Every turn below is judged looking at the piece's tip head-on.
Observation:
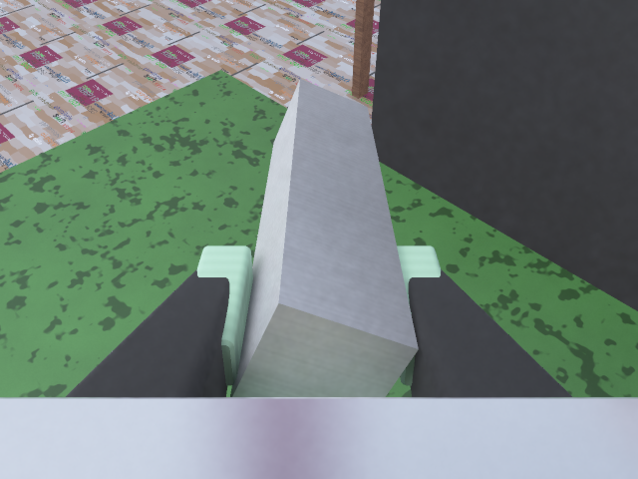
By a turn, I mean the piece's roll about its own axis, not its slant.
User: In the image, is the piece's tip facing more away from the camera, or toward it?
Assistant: Away
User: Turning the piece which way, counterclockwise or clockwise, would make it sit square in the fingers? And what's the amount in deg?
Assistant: 23° clockwise
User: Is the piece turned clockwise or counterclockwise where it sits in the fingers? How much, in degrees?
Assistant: 23° counterclockwise
